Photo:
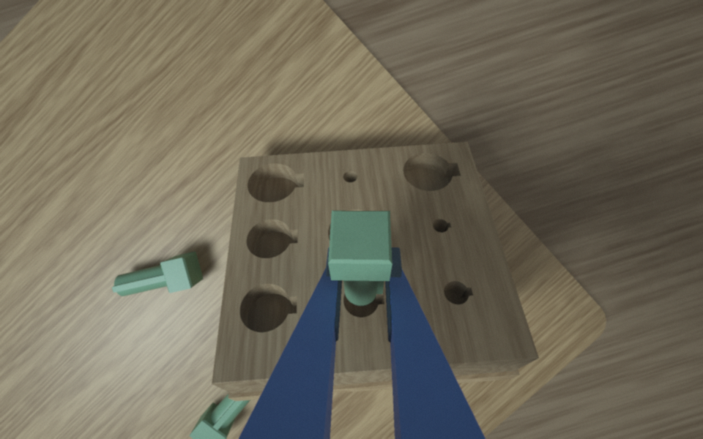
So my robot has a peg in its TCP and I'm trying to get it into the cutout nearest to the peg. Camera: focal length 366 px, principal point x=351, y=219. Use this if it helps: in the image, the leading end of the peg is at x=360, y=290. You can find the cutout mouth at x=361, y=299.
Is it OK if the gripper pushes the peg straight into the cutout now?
Not yet. Turn the peg 5 degrees counterclockwise, as seen from its tail end. Shift the peg 1 mm closer to the camera. Then push it straight in.
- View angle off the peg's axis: 21 degrees
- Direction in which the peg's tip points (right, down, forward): [0.02, 0.54, 0.84]
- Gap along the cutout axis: 9 mm
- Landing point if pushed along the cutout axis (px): x=360, y=297
